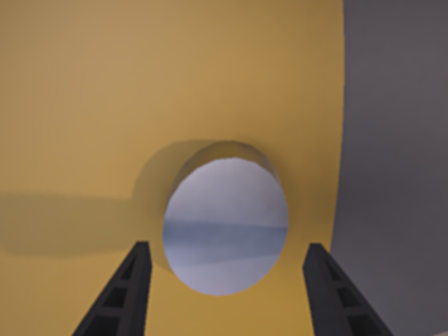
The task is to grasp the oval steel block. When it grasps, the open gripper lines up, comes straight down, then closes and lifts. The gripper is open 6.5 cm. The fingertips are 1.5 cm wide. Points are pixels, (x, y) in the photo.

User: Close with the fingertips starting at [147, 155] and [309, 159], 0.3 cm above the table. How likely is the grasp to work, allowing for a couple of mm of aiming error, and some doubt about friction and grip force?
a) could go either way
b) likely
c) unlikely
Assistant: a
